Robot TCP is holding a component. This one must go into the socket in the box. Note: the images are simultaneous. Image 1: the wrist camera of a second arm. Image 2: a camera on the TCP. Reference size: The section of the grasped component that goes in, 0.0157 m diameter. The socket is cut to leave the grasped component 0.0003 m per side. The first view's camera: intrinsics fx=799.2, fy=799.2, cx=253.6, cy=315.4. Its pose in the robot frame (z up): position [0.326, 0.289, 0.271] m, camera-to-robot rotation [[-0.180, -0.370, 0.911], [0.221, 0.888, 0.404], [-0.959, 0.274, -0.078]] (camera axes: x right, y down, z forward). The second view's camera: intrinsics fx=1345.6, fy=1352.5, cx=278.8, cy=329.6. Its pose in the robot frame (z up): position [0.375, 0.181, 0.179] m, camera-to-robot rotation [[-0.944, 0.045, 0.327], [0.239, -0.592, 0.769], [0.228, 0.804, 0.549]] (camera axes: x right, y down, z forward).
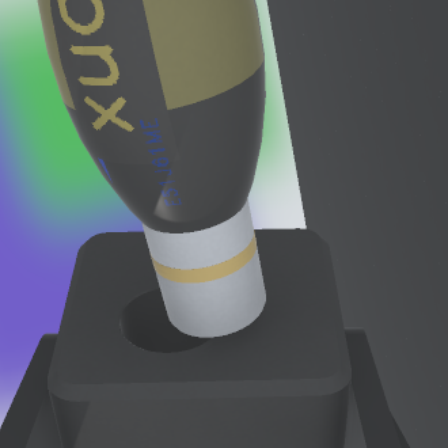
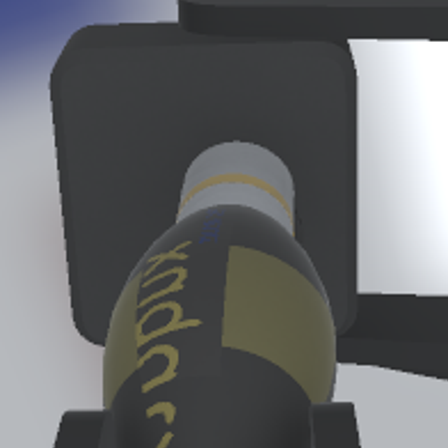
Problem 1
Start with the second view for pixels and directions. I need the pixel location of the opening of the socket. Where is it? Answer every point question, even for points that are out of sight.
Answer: (244, 235)
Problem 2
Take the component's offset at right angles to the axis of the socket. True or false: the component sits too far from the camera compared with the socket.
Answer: False
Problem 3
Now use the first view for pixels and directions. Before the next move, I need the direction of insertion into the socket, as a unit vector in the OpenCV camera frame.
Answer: [0.00, 0.77, 0.64]
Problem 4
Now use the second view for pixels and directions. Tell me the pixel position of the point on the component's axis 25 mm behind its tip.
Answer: (229, 283)
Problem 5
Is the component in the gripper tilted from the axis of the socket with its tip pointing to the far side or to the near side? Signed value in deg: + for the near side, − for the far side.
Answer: 9
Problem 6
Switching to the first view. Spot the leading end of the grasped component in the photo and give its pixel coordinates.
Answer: (217, 307)
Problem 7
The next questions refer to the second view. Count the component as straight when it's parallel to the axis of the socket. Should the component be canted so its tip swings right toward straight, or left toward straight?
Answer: Left
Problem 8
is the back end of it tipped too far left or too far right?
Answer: left
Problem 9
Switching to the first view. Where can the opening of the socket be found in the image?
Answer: (171, 317)
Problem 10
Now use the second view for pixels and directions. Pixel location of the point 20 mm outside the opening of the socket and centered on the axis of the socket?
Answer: (244, 290)
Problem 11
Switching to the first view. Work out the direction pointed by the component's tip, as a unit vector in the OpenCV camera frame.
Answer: [0.16, 0.79, 0.60]
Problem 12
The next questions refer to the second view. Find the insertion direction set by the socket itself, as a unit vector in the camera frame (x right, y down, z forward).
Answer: [-0.02, -0.42, 0.91]
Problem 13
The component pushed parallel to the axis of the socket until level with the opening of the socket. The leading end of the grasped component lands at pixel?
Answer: (238, 187)
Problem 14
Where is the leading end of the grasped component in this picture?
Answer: (238, 190)
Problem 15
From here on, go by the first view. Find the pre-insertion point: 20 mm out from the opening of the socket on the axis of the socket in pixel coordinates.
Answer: (161, 208)
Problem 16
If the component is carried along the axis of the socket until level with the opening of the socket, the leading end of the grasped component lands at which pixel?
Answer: (217, 313)
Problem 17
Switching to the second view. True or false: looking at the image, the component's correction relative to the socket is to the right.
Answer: True
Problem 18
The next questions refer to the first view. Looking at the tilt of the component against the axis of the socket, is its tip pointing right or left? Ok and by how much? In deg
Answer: right, 9 degrees
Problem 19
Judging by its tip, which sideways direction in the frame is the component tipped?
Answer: Right
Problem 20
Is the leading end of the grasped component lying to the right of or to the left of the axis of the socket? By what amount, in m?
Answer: right, 0.0074 m
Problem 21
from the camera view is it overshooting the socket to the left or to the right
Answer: to the right
